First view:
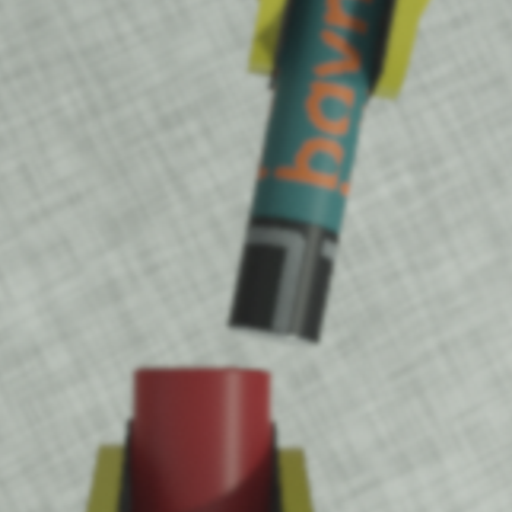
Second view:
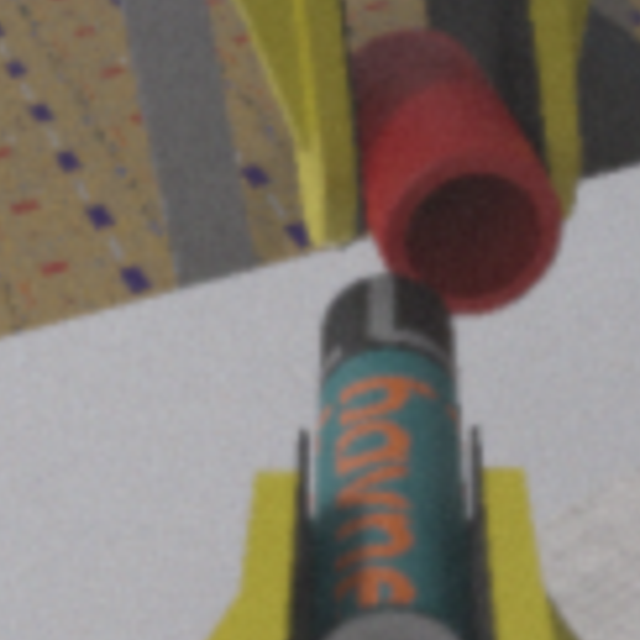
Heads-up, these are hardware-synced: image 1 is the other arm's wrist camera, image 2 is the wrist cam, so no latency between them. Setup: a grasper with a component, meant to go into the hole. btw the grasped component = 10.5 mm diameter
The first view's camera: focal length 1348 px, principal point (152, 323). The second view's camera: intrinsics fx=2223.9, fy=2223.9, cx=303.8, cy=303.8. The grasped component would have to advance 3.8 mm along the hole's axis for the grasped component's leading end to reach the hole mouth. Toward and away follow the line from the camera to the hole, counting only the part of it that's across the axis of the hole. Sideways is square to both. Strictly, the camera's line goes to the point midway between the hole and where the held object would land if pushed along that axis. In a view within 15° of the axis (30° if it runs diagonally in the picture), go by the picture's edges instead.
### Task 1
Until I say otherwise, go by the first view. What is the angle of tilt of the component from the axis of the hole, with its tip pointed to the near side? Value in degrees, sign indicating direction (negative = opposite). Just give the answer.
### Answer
0.7

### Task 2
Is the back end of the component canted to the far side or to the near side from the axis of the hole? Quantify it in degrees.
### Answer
0.7° to the far side

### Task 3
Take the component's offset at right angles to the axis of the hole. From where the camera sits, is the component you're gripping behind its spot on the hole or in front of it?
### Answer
Behind

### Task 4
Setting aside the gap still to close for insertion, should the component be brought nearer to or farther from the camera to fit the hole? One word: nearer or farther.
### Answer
nearer

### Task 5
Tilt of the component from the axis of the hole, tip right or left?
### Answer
left

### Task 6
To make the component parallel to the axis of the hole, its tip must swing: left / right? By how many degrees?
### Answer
10.3° right
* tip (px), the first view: (272, 338)
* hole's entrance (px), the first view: (202, 369)
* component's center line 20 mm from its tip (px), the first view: (306, 161)
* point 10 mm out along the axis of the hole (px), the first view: (204, 274)
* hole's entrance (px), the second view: (473, 236)
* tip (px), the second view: (387, 330)
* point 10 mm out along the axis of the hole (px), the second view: (502, 293)
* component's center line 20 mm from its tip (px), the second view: (389, 466)
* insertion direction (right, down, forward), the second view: [-0.15, -0.45, 0.88]
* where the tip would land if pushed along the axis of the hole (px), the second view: (379, 308)
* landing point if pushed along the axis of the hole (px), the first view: (271, 372)
